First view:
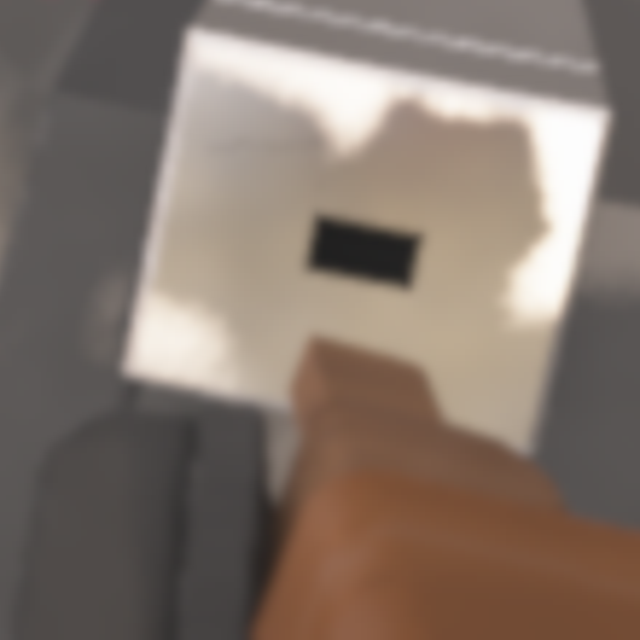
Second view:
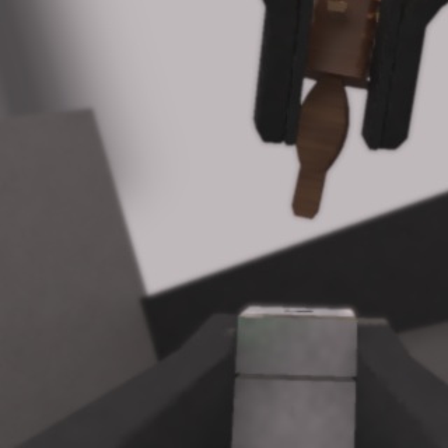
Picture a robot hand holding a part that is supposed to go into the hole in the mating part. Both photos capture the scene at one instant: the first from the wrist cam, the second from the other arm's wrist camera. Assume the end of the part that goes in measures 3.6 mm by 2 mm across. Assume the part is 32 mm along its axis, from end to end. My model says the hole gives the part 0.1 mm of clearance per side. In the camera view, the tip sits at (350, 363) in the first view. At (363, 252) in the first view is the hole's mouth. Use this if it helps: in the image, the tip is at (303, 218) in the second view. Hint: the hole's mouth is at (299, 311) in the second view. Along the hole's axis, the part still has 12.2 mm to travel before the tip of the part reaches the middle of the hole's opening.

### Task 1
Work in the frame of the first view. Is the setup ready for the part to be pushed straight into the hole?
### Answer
No. Swing the part's back end 10° left, pivoting on its tip. Twist it 8° counterclockwise, as seen from its back end. Then slide it straight in.
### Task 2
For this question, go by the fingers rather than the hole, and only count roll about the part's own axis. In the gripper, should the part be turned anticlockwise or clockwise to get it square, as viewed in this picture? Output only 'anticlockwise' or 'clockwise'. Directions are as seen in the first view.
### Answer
anticlockwise
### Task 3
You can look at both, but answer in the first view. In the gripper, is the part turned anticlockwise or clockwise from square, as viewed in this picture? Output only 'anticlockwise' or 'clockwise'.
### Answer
clockwise
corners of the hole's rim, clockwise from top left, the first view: (315, 212), (423, 234), (411, 291), (303, 270)
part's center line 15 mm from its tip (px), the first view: (427, 584)
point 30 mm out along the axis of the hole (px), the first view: (314, 608)
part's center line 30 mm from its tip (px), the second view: (348, 6)
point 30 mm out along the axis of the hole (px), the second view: (307, 88)
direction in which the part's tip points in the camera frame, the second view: [-0.21, 0.96, -0.17]
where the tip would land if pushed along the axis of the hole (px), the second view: (299, 311)
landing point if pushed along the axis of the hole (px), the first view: (365, 250)
